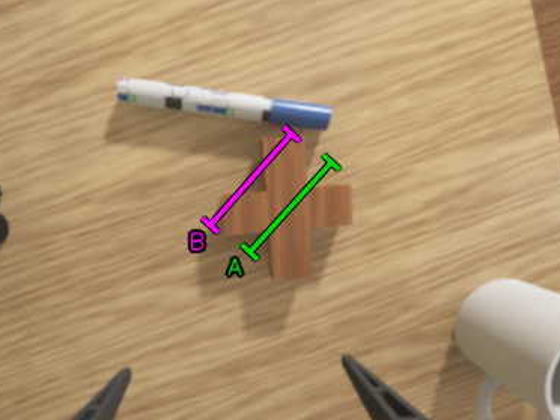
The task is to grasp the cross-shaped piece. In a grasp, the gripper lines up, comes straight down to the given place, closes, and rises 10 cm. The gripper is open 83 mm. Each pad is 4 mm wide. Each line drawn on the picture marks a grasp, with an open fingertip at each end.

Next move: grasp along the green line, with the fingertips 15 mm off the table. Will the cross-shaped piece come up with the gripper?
Yes.
